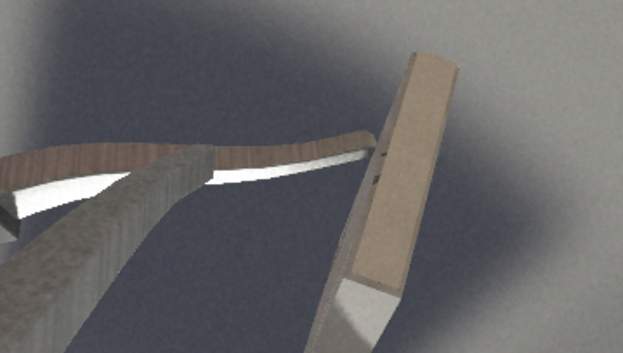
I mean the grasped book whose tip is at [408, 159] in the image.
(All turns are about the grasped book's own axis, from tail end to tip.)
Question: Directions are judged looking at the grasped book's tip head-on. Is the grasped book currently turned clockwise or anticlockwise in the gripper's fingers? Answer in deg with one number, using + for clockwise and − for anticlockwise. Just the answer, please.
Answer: 23

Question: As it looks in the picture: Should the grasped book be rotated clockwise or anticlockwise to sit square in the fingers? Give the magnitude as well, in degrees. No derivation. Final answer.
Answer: 23° anticlockwise

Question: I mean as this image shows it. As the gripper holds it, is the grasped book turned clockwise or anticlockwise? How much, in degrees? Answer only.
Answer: 23° clockwise

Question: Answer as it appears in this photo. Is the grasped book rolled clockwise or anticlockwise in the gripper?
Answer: Clockwise
